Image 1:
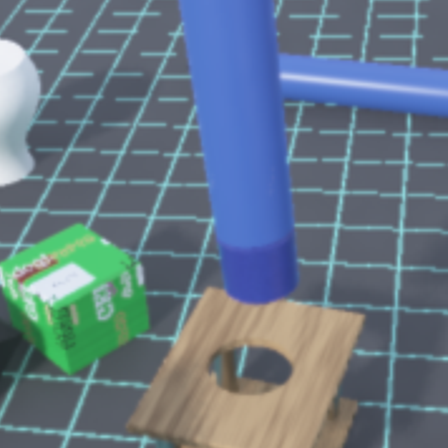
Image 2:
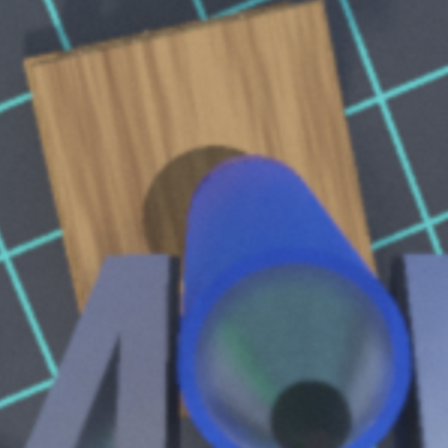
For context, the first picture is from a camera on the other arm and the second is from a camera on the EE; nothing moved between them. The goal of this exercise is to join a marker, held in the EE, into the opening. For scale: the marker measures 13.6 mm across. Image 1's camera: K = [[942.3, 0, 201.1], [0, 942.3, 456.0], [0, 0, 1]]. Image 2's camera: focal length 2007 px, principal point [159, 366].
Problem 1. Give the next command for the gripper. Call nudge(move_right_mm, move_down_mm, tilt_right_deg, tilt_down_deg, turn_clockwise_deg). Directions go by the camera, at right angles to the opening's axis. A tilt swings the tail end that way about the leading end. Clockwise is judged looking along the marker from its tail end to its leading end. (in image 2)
nudge(-1.8, 1.8, 6, 1, 0)
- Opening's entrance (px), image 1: [250, 365]
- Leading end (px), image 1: [262, 286]
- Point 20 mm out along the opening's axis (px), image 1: [248, 281]
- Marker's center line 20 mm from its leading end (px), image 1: [249, 185]
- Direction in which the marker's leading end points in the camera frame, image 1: [0.15, 0.72, 0.67]
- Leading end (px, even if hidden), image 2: [251, 218]
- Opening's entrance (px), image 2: [214, 218]
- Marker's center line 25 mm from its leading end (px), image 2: [258, 240]
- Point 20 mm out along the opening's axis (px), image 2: [236, 236]
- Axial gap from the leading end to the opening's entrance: 18.4 mm
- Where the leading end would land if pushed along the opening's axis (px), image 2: [229, 203]
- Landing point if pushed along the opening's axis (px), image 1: [263, 363]
